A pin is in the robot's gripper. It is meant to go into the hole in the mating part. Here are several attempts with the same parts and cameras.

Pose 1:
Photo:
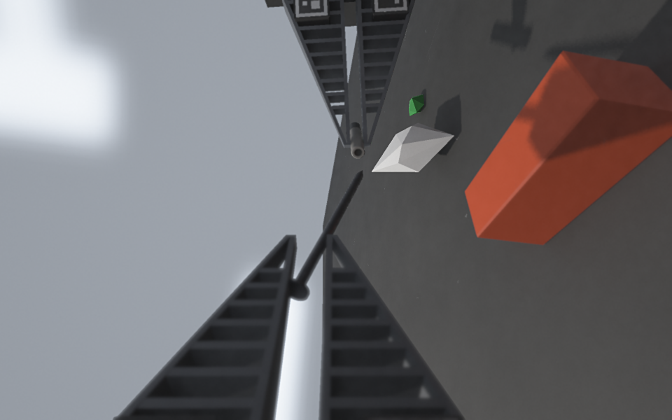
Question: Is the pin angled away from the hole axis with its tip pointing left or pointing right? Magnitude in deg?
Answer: 18 degrees right
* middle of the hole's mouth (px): (358, 152)
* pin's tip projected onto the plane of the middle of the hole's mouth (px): (360, 157)

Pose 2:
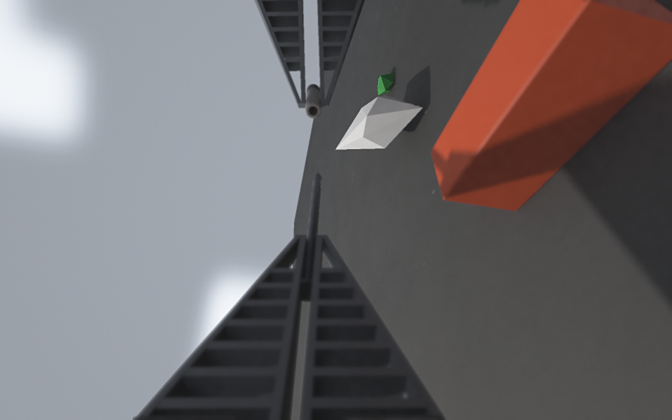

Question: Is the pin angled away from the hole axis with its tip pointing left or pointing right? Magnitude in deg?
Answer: 3 degrees right

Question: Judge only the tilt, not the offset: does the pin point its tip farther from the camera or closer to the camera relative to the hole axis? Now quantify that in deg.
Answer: 0 degrees
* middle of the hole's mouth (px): (313, 111)
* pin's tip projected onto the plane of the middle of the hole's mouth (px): (318, 171)
